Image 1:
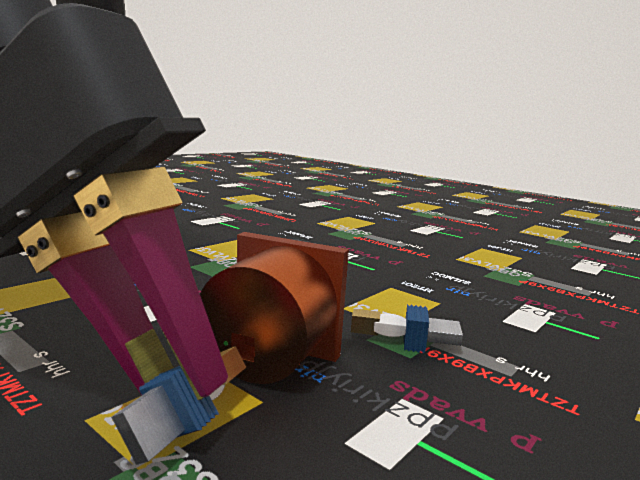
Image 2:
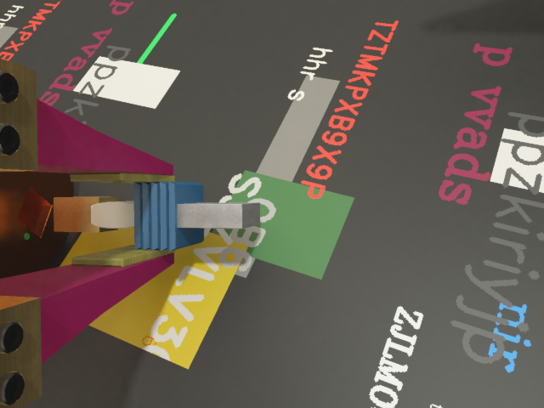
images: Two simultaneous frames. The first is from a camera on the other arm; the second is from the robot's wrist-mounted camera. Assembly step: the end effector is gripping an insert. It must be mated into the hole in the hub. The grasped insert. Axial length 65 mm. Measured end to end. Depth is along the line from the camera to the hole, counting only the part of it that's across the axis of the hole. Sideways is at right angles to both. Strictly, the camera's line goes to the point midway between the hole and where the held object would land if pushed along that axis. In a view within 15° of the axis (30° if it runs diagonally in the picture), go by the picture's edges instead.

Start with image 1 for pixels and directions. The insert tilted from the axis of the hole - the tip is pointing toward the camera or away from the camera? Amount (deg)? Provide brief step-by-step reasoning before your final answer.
If it were straight, the insert would be seen about 41° from end-on
It's seen about 43° from end-on
Its back end leans 43 - 41 = 2° away from the camera, so its tip points toward the camera
Final answer: Toward, 2°
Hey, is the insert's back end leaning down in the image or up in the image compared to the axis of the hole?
Up
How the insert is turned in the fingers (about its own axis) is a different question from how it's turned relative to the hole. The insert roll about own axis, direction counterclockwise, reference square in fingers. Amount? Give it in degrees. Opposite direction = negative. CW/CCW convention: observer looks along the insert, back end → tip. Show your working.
Across its tip, its midline runs from [227, 349] to [237, 369]
Square in the fingers, that would run from [227, 349] to [237, 369]
So it's rolled about 0°
Final answer: 0
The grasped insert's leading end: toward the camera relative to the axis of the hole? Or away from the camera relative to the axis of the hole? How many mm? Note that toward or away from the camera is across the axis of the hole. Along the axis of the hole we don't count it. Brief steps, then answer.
Image 1: tip at [232, 359], hole at [242, 347]
Image 2: tip at [64, 213], hole at [35, 211]
Let g be the gap along the axis, d the offset away from image 1's camera, and s the offset downward in image 1
s ≈ 1.5 mm
In image 1 it looks 7.0 mm out along the axis: 0.63 g + 0.77 d = 7.0
In image 2 it looks 1.0 mm across the axis (down is positive): 0.96 d - 0.27 s = 1.0
Solving: g = 9.3 mm, d = 1.5 mm
Final answer: Away, 1.5 mm
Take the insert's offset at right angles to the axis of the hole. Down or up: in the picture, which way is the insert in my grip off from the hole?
down
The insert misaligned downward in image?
Yes
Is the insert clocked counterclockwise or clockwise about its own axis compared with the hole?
Counterclockwise
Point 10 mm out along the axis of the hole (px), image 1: [231, 356]
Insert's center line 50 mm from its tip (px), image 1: [158, 416]
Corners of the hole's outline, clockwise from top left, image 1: [231, 332], [254, 338], [253, 361], [231, 356]
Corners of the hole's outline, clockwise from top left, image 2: [30, 185], [52, 205], [40, 237], [17, 218]
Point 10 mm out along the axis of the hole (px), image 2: [62, 210]
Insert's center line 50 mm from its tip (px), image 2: [206, 214]
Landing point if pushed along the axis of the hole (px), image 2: [39, 214]
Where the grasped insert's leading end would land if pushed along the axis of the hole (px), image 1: [242, 351]
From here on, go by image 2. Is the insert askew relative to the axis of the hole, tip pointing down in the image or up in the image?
Up
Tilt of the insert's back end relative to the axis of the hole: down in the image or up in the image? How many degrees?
Down, 2°
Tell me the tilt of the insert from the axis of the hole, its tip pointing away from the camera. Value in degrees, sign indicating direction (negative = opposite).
1
